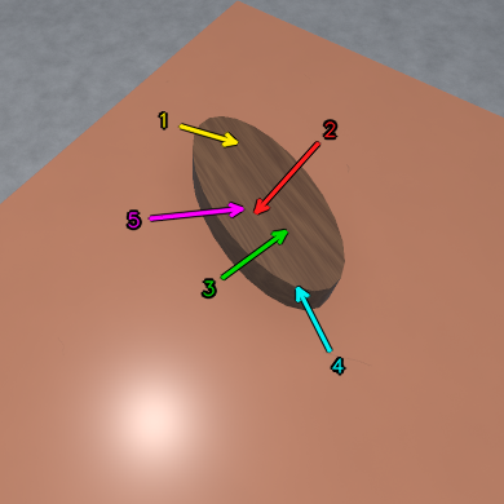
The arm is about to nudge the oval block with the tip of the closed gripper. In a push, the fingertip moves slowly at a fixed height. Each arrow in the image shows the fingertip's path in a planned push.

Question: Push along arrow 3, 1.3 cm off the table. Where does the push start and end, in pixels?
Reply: From [223, 277] to [285, 232]

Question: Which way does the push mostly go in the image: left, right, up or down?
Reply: right

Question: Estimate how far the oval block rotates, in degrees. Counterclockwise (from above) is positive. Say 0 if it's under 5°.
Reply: 31
